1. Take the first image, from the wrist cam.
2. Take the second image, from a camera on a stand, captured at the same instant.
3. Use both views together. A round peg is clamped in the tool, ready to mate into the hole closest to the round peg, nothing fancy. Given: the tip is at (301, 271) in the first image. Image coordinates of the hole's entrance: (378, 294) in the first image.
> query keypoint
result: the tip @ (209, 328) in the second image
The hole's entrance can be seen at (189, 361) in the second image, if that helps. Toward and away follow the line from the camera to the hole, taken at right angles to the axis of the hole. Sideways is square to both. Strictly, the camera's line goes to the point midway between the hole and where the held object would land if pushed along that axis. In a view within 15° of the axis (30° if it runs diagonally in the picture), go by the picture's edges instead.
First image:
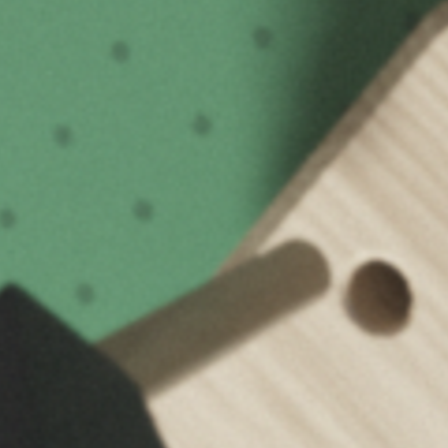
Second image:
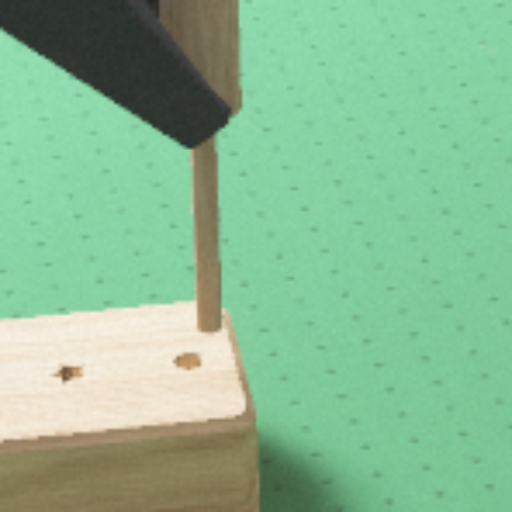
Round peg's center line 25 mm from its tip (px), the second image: (205, 204)
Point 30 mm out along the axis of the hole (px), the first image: (213, 394)
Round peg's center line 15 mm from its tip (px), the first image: (203, 327)
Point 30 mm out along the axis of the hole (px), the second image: (182, 219)
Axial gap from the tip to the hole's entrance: 6.6 mm
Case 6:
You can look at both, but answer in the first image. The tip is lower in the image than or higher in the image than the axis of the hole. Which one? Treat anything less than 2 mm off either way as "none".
Higher
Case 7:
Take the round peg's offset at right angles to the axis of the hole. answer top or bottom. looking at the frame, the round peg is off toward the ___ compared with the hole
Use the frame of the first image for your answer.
top
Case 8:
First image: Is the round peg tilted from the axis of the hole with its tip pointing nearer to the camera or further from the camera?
Nearer
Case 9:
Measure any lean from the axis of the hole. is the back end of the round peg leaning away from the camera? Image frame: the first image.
yes
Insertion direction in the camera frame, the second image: [0.06, 0.85, 0.53]
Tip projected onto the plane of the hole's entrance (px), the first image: (334, 254)
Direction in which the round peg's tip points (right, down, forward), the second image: [0.05, 0.89, 0.46]
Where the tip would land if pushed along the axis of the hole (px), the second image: (211, 358)
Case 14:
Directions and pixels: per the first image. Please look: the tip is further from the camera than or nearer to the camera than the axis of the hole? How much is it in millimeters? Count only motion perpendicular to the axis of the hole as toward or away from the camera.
1.4 mm further
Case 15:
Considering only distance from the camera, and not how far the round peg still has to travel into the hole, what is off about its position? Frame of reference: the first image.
It is too far from the camera
